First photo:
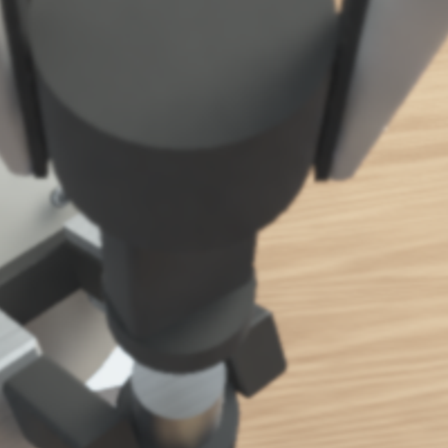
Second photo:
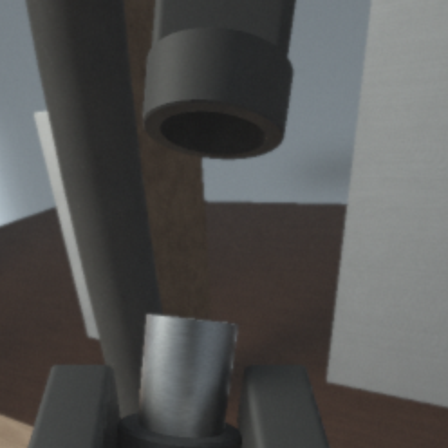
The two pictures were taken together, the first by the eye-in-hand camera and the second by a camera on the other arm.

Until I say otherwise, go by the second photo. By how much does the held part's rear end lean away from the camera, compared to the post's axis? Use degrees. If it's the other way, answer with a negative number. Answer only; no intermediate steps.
0
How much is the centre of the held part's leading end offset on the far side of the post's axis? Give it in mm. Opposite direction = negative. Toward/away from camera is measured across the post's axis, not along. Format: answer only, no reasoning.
0.0
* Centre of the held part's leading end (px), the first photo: x=179, y=305
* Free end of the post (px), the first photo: x=178, y=373
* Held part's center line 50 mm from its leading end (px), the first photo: x=181, y=124
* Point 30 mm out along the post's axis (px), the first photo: x=179, y=301
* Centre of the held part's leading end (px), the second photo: x=212, y=135
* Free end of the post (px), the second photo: x=192, y=319
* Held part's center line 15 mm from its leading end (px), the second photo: x=225, y=22
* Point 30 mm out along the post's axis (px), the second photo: x=213, y=124
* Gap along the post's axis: 28.4 mm
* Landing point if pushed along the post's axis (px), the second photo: x=192, y=319
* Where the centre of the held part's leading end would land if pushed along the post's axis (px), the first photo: x=178, y=373
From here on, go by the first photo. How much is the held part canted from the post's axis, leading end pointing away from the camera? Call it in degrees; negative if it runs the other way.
0
